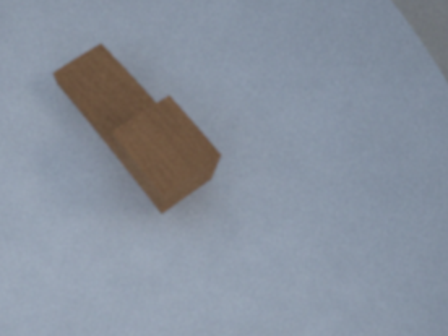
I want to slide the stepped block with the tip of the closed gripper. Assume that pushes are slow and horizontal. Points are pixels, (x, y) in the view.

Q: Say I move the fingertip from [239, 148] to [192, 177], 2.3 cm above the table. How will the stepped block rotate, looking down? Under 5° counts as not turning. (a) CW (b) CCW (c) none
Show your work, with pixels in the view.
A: In the view, it goes mostly left.
The center of mass is at [142, 132]. Projected to the push's height, it's at [142, 127].
The push's line passes below the center of mass.
Pushing left, below the center of mass, turns it clockwise.
Answer: a
